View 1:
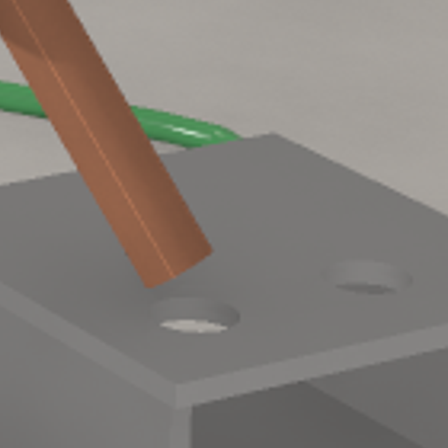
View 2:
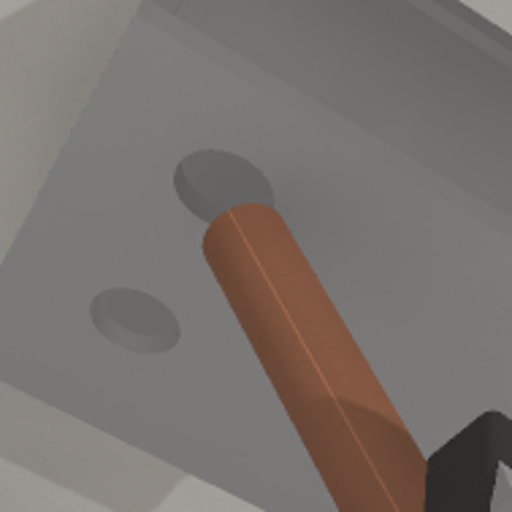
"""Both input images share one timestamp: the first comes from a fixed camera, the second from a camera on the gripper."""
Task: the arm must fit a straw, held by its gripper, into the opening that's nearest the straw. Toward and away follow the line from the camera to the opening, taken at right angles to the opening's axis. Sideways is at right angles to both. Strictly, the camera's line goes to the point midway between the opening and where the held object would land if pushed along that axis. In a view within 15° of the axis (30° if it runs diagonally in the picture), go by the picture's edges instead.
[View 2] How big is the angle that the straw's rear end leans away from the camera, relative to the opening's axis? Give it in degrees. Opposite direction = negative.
-16
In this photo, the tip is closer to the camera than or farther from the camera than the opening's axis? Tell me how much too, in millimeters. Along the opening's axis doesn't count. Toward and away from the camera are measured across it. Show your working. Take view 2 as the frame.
View 2: tip at (244,238), opening at (224,190)
View 1: tip at (179,269), opening at (193,314)
Let g be the gap along the axis, d the offset away from view 2's camera, and s the offset to the right in view 2
s ≈ 3.9 mm
In view 2 it looks 3.9 mm out along the axis: 0.7 g + 0.72 d - 0.01 s = 3.9
In view 1 it looks 5.4 mm out along the axis: 0.93 g + 0.27 d + 0.25 s = 5.4
Solving: g = 4.4 mm, d = 1.2 mm
Final answer: 1.2 mm farther
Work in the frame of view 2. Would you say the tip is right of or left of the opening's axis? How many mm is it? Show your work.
Tip at (244,238), opening at (224,190)
Gap along the axis ≈ 4.3 mm
Pushed straight in, it lands at (254,212)
Its miss has a component of 36.2 px right
Scale that way ≈ 9.24 px/mm
Offset = 36.2 / 9.24 = 3.9 mm
Final answer: 3.9 mm right
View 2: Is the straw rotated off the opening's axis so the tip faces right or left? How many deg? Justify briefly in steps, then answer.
Tip at (244,238)
30 mm back along its center line: (347,423)
If it were straight, that would be at (163,445)
The difference has a component of 160.9 px right
At about 10.36 px/mm, that's 160.9 / 10.36 = 15.5 mm
Its rear end leans asin(15.5 / 30) = 31° that way, so its tip points left
Final answer: 31° left
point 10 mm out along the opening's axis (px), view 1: (196,236)
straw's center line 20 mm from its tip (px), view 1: (97,126)
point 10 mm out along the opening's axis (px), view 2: (198,251)
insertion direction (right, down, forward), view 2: [0.16, -0.76, 0.63]
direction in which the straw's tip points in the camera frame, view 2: [-0.43, -0.69, 0.58]
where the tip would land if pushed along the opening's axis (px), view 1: (178,302)
